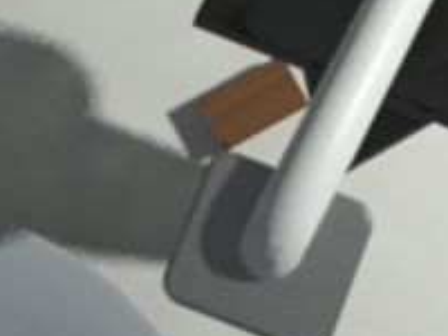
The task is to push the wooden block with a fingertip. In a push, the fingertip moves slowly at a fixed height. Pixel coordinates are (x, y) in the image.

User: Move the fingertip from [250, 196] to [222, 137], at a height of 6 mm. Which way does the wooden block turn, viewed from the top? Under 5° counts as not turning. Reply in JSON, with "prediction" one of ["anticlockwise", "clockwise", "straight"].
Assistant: {"prediction": "clockwise"}

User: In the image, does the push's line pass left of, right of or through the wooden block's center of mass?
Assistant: Left of it

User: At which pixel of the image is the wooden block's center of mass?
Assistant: [253, 103]
